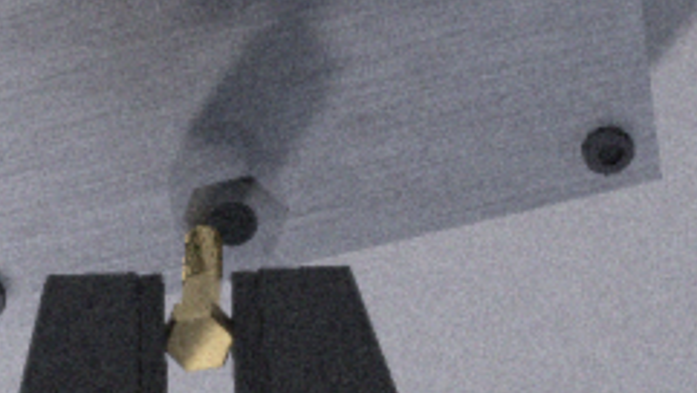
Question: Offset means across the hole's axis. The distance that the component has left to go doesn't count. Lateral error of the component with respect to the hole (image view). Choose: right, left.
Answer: Left
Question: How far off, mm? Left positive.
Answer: 3 mm
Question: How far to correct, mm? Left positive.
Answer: -3 mm
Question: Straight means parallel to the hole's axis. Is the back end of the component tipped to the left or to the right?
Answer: left
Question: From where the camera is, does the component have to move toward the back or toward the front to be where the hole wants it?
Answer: front
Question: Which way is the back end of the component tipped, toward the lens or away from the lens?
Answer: Toward the lens
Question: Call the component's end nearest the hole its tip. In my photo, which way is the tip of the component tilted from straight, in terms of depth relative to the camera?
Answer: Away from the camera
